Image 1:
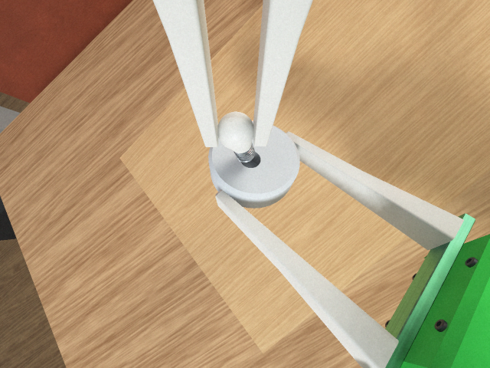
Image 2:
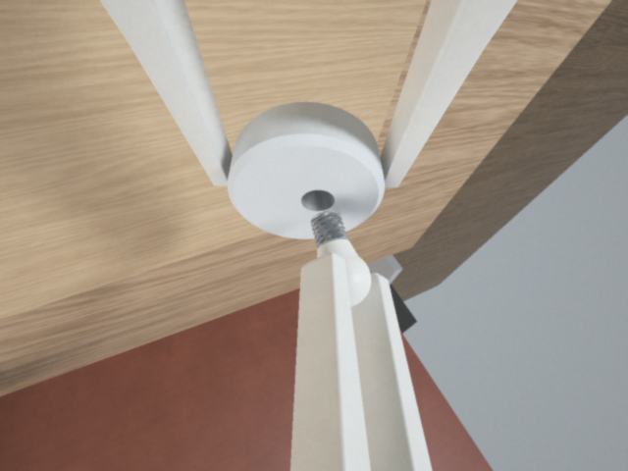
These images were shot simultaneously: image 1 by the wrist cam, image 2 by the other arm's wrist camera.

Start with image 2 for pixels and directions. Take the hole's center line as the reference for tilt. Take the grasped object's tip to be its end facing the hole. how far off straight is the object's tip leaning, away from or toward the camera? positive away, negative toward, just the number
-10°

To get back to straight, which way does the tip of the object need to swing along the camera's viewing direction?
Away from the camera

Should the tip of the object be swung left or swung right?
It should be swung right.

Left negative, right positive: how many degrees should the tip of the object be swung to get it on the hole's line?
13°

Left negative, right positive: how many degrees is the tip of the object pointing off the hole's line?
-13°

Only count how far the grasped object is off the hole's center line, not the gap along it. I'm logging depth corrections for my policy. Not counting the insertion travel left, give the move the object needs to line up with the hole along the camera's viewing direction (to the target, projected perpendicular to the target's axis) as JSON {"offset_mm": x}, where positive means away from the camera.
{"offset_mm": -2.2}

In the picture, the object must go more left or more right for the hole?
More left
